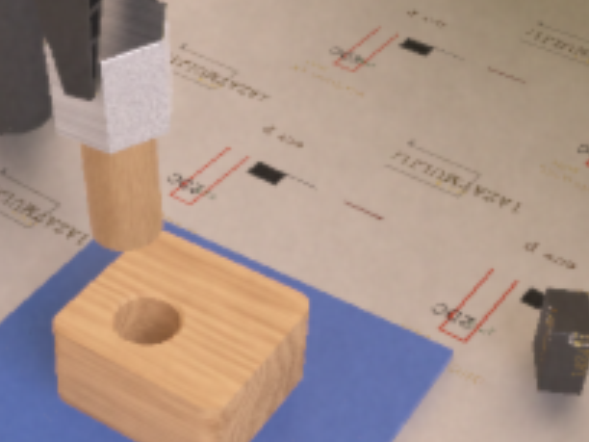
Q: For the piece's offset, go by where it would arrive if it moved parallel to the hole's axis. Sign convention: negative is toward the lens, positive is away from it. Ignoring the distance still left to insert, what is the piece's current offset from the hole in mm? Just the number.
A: -17.9
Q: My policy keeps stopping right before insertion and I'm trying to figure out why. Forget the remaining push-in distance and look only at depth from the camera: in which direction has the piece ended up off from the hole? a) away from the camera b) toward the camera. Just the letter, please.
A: b
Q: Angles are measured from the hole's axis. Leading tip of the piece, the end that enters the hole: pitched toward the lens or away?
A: Away
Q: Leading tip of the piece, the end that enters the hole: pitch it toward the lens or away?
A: Toward the lens
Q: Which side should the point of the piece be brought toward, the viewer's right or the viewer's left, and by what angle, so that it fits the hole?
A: The viewer's left, 3°
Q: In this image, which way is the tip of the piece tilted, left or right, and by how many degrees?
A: Right, 3 degrees
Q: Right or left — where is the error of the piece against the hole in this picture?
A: Left
